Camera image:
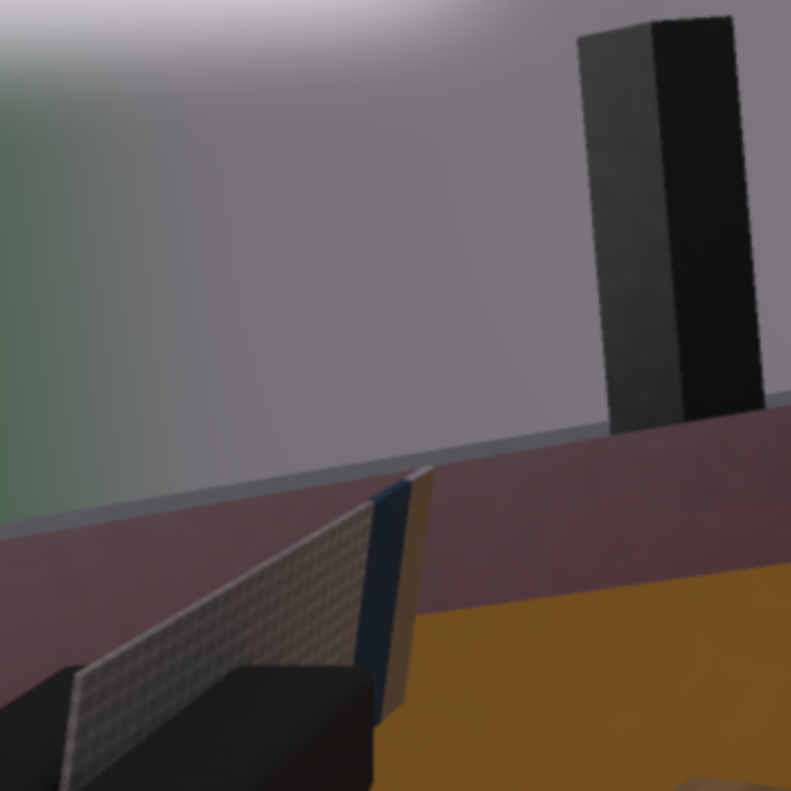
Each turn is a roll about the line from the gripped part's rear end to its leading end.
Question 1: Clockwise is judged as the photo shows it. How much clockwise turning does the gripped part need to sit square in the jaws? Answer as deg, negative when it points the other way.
-8

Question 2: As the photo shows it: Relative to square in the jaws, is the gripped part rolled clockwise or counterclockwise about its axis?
clockwise

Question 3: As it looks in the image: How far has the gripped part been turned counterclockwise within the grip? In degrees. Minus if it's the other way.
-8
